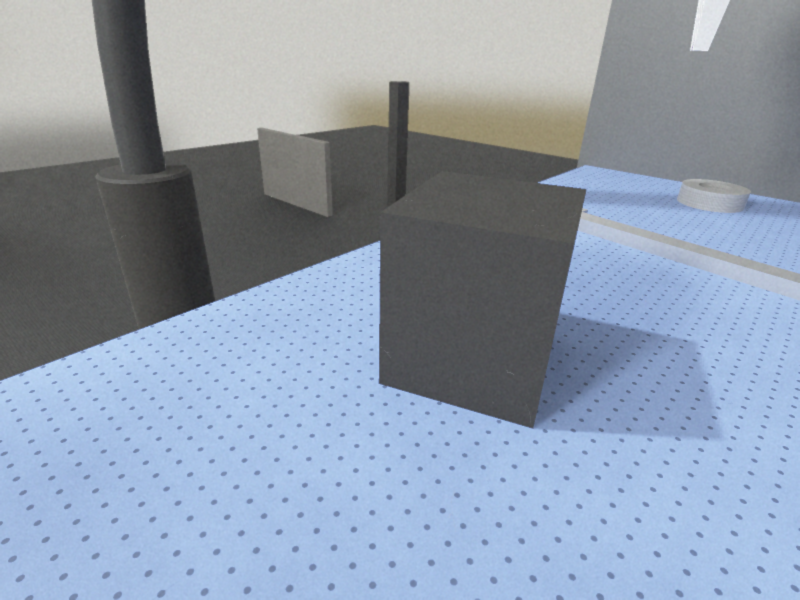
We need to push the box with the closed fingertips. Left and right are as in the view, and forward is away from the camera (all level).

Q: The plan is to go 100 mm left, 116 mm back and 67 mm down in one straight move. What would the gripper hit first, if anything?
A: The box
